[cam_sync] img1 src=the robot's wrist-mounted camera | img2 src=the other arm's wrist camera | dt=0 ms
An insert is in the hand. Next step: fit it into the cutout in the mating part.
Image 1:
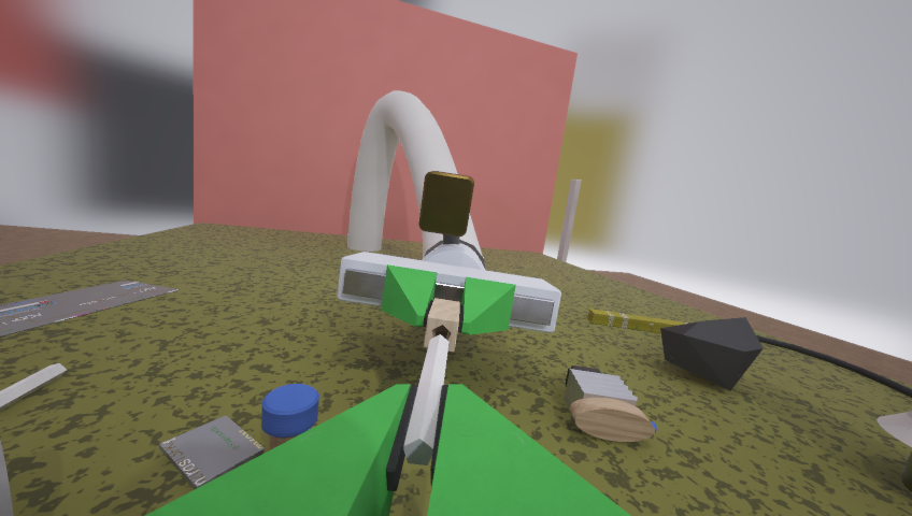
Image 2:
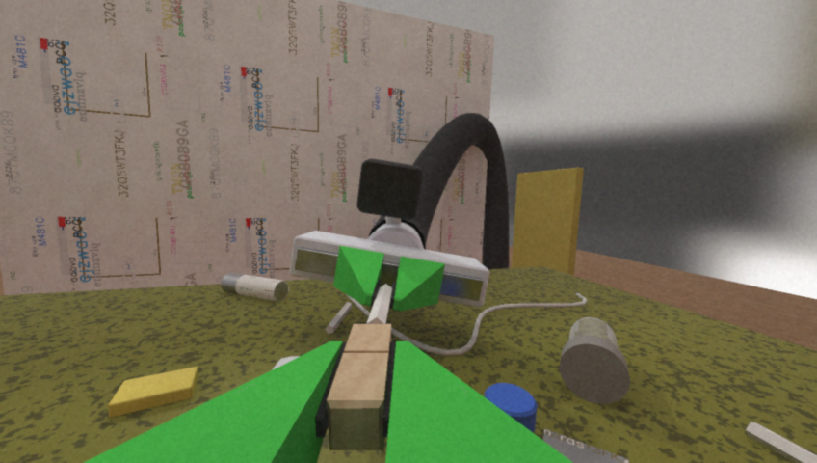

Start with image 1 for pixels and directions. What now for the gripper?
Swing the insert's rear end 7° towards the camera, pivoting on its leading end. Turn it 3° clockwise, as seen from its rear end. Then push it straight in.
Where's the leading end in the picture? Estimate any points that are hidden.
(439, 343)
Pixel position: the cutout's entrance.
(441, 334)
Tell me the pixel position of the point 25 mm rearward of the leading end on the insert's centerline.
(432, 381)
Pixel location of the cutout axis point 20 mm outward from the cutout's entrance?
(437, 353)
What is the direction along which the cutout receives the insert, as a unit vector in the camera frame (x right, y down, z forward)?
[0.02, -0.09, 1.00]
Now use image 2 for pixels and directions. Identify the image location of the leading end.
(375, 326)
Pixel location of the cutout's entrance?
(372, 341)
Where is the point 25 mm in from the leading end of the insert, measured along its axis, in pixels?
(381, 306)
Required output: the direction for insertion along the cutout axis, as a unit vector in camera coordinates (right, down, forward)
[0.01, 0.19, -0.98]
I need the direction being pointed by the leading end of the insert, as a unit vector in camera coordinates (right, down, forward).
[0.00, 0.07, -1.00]
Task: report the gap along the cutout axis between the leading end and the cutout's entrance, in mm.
10.2
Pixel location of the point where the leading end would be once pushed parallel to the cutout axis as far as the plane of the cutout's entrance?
(373, 341)
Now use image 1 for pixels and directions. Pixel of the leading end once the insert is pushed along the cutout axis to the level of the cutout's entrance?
(440, 334)
